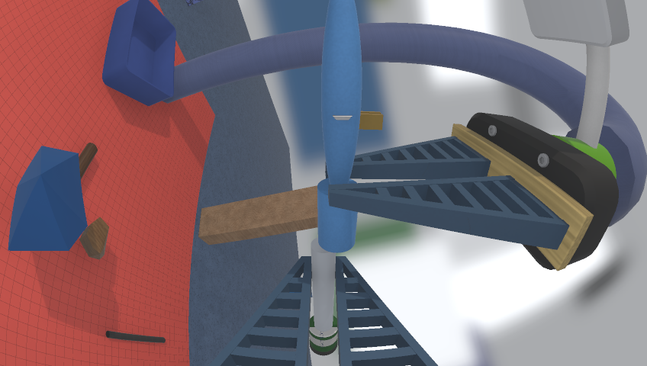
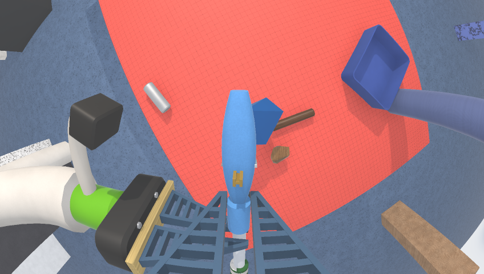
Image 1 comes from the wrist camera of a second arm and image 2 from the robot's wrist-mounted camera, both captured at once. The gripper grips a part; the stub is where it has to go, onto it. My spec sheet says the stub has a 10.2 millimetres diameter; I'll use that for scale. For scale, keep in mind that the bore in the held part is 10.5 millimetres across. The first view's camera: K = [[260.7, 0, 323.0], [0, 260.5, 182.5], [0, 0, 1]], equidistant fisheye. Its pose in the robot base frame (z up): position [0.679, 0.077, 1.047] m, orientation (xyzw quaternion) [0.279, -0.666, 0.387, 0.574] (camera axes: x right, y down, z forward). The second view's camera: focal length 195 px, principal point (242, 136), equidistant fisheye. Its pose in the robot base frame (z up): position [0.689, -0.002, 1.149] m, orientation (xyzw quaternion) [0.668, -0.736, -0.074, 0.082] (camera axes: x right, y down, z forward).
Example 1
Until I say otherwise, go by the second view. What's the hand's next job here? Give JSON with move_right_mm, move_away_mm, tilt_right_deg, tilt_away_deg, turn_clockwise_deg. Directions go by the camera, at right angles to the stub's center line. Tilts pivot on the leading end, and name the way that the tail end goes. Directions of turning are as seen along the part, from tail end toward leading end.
{"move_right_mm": 0.4, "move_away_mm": 5.1, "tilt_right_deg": 0, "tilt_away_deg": 0, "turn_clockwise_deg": 0}
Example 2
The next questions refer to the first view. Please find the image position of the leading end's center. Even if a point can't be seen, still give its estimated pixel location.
(336, 241)
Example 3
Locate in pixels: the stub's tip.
(323, 244)
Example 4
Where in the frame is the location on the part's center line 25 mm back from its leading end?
(338, 184)
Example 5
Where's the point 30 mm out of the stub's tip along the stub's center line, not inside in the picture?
(323, 176)
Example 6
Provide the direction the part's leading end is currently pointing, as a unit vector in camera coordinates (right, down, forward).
[0.00, 0.89, 0.46]
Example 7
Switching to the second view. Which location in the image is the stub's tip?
(239, 223)
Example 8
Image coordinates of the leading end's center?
(238, 226)
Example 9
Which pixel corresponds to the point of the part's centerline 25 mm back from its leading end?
(238, 200)
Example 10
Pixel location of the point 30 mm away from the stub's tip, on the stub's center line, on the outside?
(239, 190)
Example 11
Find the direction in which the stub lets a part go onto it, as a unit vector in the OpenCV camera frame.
[-0.01, 0.92, 0.40]
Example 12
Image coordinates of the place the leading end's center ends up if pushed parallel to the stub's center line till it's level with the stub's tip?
(238, 228)
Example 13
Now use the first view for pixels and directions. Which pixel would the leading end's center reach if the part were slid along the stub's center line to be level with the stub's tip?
(336, 244)
